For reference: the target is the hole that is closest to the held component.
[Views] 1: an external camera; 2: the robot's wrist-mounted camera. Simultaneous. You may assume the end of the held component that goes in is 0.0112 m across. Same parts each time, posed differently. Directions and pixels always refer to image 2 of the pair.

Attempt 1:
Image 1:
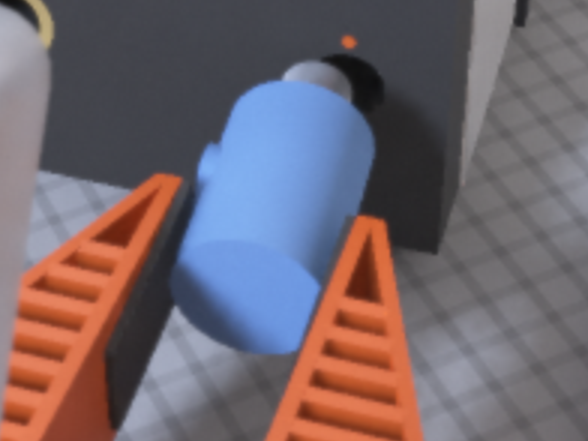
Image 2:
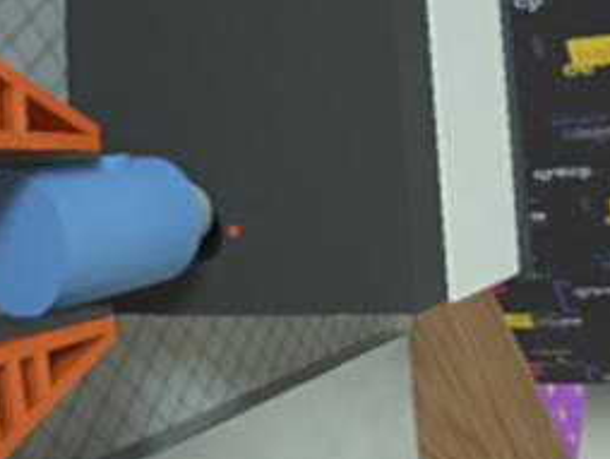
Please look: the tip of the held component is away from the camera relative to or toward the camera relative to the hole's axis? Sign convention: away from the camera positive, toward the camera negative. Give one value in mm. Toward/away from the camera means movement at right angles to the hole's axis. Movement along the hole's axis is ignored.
0
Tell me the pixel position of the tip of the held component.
(189, 212)
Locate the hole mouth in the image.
(196, 233)

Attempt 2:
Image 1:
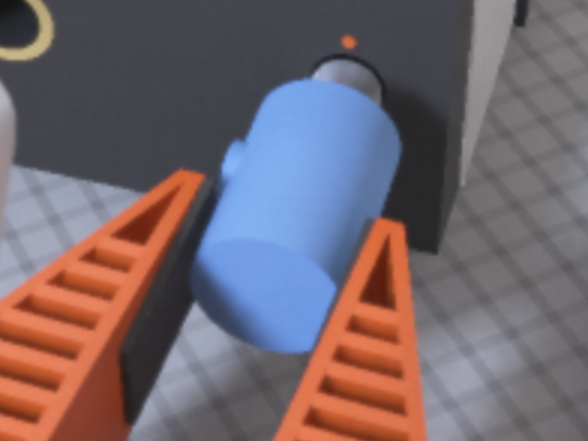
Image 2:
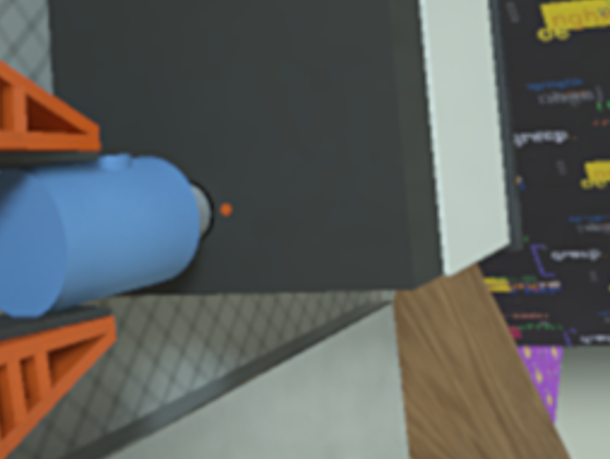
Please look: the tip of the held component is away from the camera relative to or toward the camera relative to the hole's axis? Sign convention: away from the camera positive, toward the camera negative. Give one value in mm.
0
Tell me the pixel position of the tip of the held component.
(187, 212)
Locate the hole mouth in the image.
(188, 212)

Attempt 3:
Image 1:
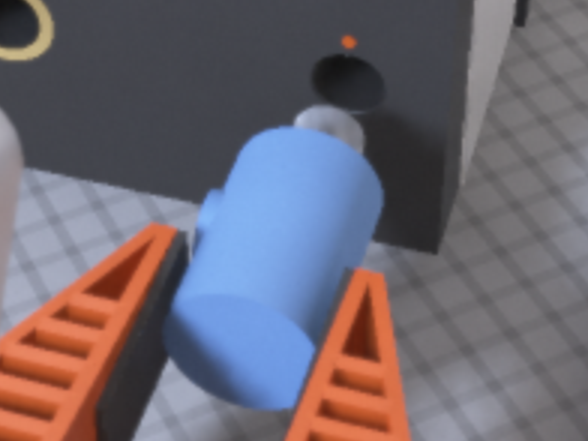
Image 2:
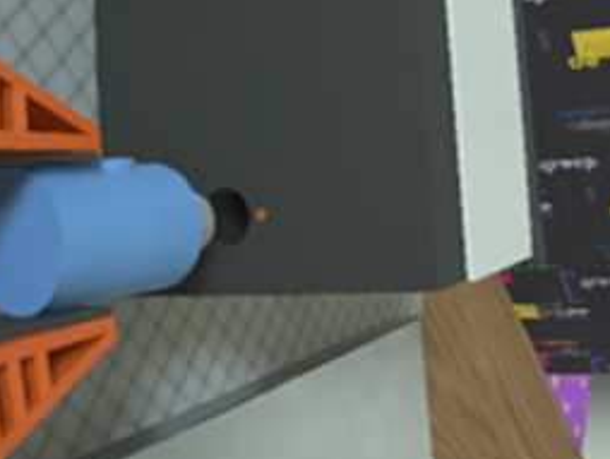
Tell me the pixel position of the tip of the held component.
(192, 221)
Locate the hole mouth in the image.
(225, 217)

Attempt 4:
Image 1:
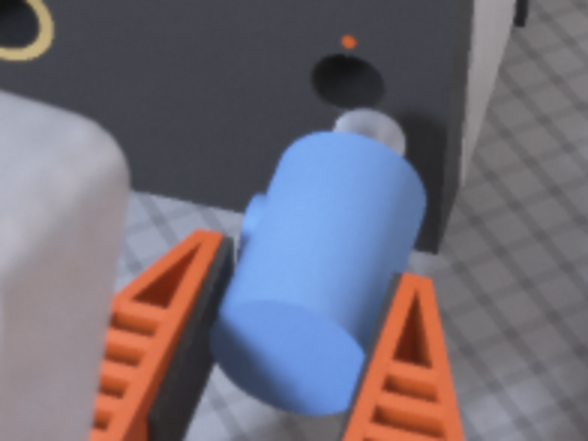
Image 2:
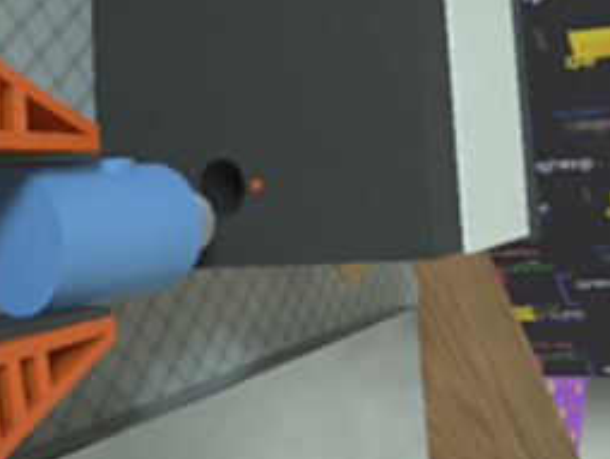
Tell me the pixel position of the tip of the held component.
(192, 221)
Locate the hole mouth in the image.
(220, 188)

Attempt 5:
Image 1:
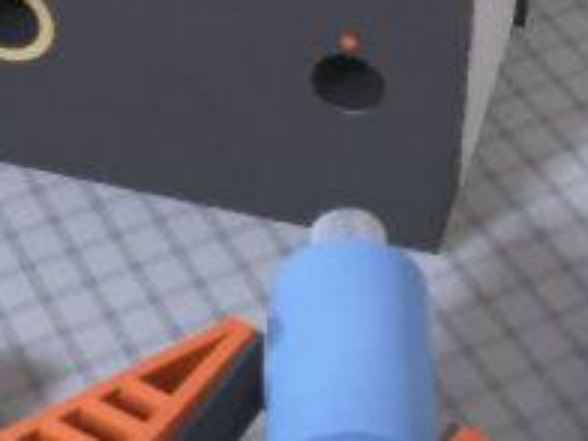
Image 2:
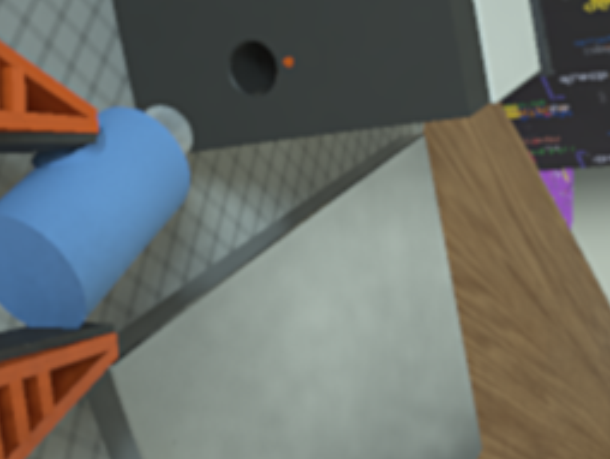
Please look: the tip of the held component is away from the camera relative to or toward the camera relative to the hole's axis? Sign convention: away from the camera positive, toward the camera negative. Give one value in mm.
6
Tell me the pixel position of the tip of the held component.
(167, 131)
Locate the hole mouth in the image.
(252, 68)
